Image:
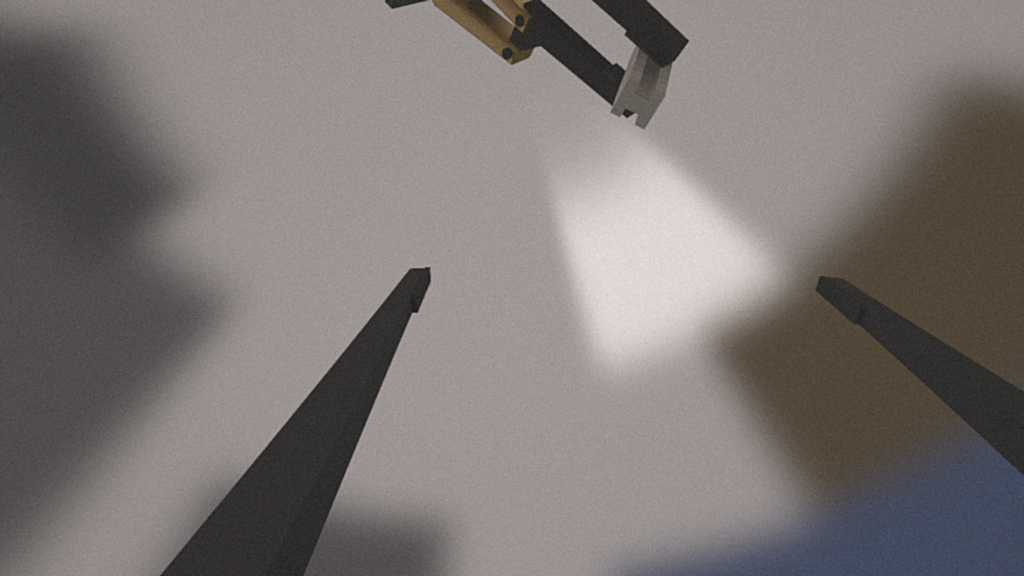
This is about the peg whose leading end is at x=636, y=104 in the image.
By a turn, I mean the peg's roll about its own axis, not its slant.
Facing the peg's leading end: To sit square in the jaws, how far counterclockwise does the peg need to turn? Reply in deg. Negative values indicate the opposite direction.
-5
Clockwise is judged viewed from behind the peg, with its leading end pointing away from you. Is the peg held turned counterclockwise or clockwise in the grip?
clockwise
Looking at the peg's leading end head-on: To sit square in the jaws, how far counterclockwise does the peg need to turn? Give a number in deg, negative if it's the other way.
-5
